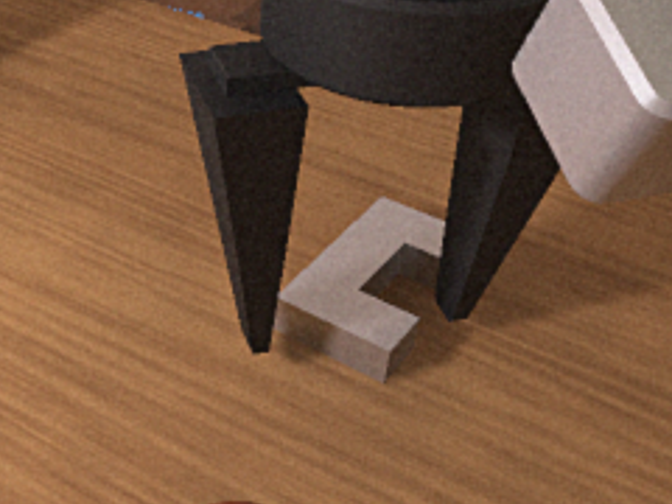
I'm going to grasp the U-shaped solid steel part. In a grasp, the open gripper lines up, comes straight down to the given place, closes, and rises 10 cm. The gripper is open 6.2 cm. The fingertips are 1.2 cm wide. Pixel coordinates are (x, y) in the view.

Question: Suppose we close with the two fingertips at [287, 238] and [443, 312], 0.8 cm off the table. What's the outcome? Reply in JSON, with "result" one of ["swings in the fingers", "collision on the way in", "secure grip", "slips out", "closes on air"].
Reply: {"result": "secure grip"}
